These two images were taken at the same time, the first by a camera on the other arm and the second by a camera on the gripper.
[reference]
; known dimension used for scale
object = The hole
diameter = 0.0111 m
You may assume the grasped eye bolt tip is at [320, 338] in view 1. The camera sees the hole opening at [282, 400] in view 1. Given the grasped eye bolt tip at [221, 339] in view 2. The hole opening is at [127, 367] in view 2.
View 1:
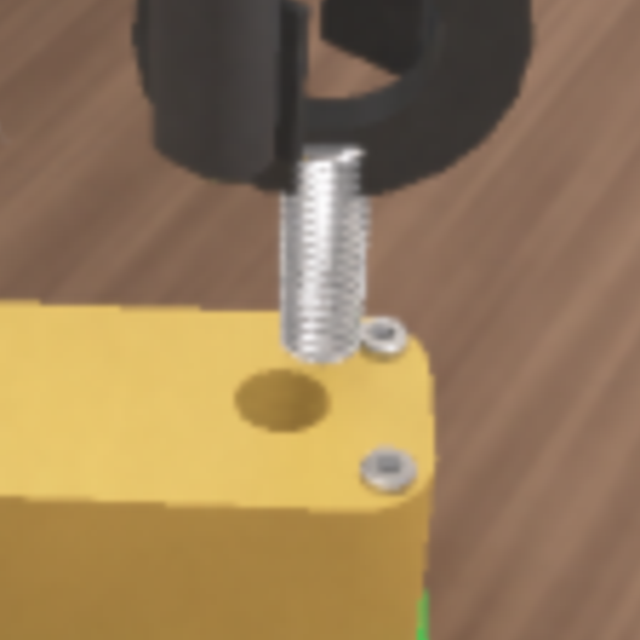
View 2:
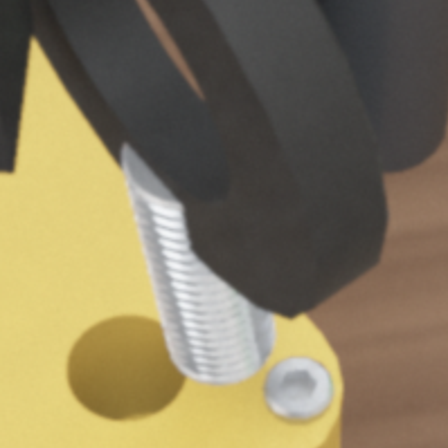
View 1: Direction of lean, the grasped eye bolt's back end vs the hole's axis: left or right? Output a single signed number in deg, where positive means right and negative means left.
-1
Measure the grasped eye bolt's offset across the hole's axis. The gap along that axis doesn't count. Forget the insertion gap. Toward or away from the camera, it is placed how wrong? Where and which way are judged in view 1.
Too far away from the camera
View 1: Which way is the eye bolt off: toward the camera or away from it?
Away from the camera, 7.8 mm.
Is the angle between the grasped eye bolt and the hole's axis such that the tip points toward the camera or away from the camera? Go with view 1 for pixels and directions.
Away
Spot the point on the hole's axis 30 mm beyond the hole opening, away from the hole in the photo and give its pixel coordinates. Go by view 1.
[292, 185]
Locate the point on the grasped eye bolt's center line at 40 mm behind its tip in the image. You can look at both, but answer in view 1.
[330, 53]
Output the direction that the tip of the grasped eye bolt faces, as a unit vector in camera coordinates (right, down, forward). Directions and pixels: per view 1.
[0.02, 0.79, 0.62]
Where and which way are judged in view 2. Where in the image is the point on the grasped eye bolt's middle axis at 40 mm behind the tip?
[169, 69]
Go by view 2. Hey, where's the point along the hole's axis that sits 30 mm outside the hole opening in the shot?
[90, 183]
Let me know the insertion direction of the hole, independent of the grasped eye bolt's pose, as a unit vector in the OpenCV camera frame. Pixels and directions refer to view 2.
[-0.03, 0.42, 0.90]
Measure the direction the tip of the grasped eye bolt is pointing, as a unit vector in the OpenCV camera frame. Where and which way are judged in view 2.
[0.01, 0.41, 0.91]
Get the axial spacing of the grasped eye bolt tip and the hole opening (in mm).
3.1 mm
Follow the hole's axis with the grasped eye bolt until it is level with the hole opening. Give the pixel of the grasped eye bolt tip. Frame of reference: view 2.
[223, 355]
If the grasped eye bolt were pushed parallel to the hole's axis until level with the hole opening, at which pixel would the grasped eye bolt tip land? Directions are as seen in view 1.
[319, 359]
